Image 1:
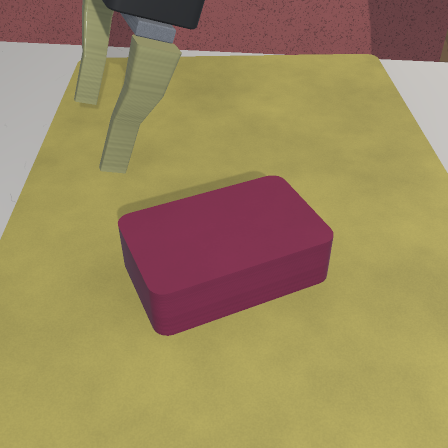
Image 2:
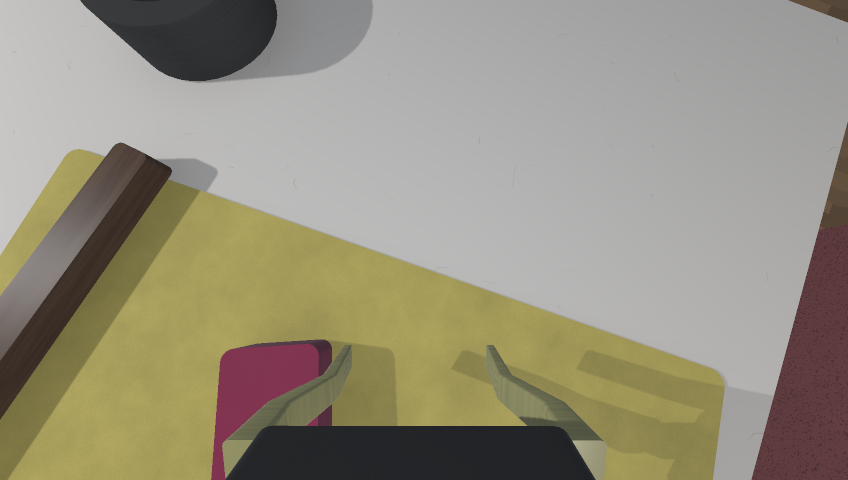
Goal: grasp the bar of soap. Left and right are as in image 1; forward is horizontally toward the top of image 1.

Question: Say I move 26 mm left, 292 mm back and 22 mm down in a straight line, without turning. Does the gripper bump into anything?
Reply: Yes
